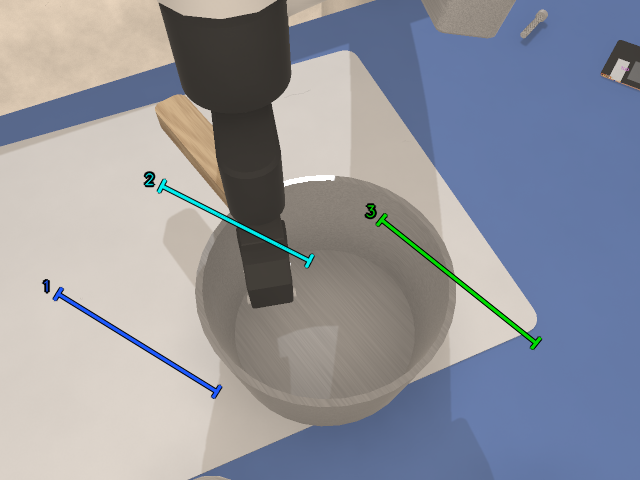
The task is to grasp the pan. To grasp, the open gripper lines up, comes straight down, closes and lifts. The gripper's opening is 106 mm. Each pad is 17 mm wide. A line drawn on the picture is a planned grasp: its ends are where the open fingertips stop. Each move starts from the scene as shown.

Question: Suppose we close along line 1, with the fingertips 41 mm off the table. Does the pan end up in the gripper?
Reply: No.

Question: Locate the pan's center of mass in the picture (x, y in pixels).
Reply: (318, 303)

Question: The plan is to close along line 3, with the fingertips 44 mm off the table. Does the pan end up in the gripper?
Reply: No
